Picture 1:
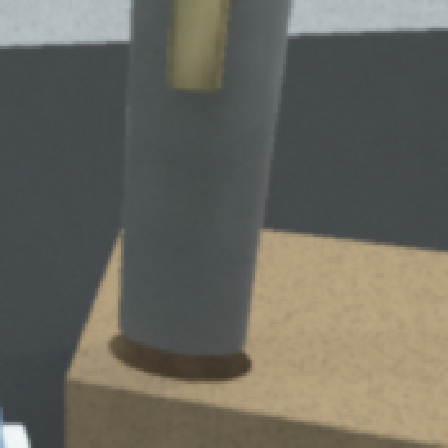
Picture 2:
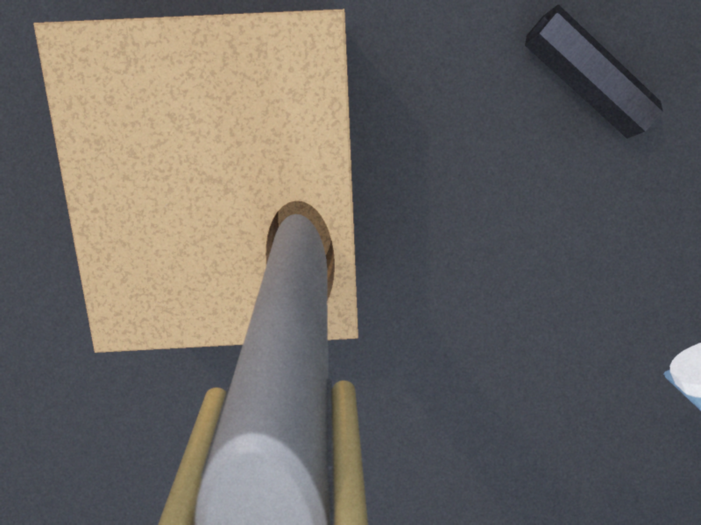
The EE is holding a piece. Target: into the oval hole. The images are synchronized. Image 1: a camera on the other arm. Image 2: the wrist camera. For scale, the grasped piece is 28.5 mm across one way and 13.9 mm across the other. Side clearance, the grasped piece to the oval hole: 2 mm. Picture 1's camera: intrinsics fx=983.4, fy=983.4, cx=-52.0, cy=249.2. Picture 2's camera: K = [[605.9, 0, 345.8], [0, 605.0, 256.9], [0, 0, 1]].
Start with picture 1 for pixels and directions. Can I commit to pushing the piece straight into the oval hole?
Yes. It's lined up and straight, so guide it straight in.
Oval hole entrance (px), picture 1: (178, 354)
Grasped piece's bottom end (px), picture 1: (180, 337)
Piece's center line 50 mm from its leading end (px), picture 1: (197, 142)
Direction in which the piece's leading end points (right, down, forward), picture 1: [0.07, 0.82, 0.56]
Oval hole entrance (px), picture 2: (300, 261)
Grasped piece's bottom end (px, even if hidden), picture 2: (299, 267)
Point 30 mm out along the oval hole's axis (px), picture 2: (294, 304)
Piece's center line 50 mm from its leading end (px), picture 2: (288, 357)
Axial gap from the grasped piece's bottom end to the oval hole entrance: 5.0 mm
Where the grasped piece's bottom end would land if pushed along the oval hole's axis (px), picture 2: (300, 261)
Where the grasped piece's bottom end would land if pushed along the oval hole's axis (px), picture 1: (178, 354)
